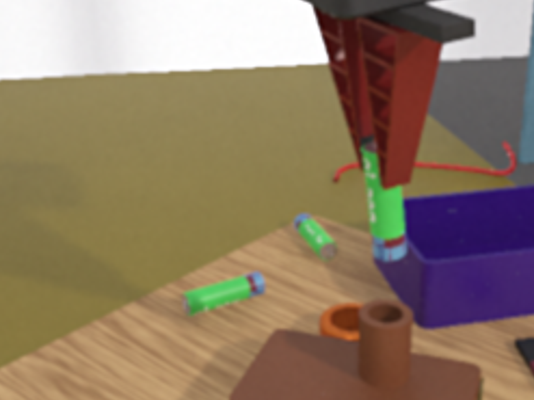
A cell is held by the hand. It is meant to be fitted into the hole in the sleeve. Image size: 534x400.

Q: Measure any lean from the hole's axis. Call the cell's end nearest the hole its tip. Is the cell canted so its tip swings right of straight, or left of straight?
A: Right
